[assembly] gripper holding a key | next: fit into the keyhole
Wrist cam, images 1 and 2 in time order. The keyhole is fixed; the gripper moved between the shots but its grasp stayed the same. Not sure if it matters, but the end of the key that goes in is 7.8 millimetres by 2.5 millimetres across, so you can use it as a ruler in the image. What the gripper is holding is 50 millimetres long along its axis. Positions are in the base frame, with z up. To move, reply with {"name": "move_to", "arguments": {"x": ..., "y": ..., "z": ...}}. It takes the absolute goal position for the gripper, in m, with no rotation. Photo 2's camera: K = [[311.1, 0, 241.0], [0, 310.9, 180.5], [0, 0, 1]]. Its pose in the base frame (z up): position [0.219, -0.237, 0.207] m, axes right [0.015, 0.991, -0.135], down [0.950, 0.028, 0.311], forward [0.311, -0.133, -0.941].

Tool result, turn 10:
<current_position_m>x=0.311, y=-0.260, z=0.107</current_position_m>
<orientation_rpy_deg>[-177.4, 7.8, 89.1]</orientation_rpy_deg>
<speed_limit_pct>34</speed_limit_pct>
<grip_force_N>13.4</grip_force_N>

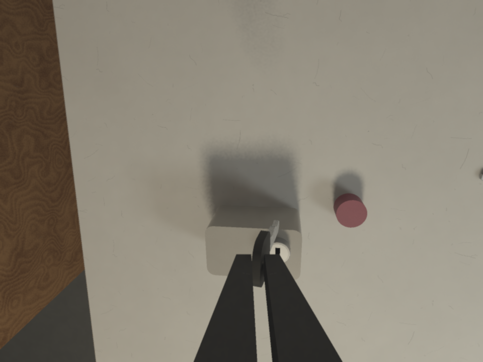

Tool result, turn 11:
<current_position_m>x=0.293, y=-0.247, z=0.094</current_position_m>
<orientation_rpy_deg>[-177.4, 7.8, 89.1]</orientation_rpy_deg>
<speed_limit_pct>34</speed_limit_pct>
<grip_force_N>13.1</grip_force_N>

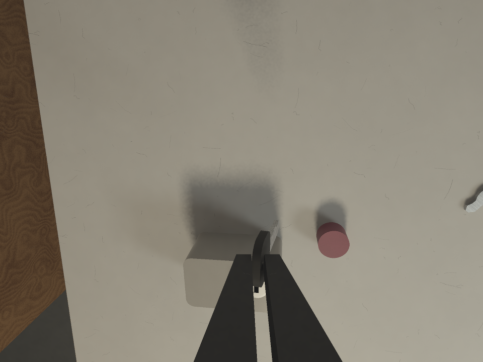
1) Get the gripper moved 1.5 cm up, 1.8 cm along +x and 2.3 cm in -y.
{"name": "move_to", "arguments": {"x": 0.311, "y": -0.270, "z": 0.109}}
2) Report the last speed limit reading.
34%
